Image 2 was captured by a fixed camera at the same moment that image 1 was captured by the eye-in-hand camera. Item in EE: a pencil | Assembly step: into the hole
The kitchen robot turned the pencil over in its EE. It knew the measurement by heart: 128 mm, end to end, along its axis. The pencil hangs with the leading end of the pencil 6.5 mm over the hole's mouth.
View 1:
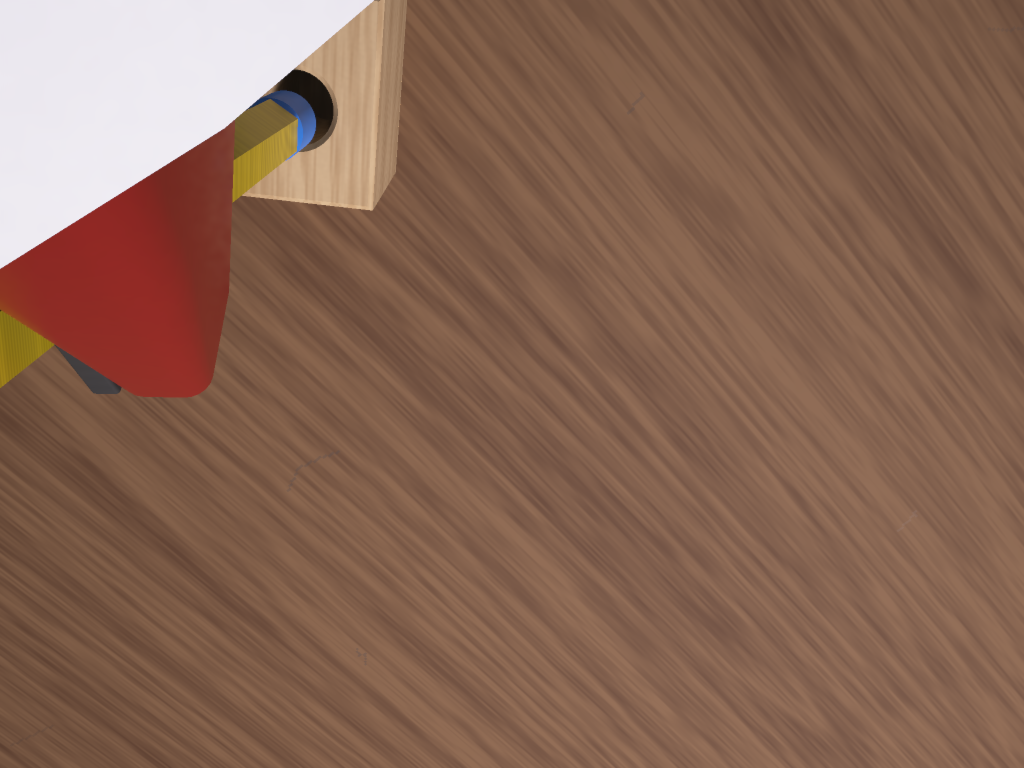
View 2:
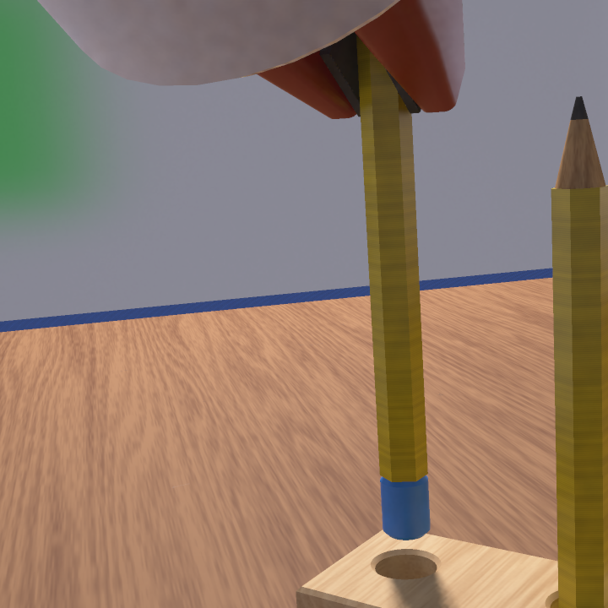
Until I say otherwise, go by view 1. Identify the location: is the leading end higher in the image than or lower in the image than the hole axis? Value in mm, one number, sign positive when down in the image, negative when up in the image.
1
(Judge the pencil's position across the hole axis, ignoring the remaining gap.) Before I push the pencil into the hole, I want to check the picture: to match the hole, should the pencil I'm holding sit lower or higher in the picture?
higher
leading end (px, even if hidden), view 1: (287, 120)
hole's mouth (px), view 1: (295, 108)
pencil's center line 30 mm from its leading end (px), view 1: (240, 149)
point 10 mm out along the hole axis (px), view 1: (282, 116)
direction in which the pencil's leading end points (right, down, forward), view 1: [0.00, -0.39, 0.92]
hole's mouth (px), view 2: (405, 563)
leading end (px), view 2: (406, 532)
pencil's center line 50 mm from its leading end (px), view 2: (395, 297)
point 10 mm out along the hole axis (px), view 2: (403, 518)
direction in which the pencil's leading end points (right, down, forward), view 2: [0.06, 0.98, 0.17]
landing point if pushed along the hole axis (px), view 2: (408, 561)
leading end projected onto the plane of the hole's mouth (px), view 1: (295, 115)
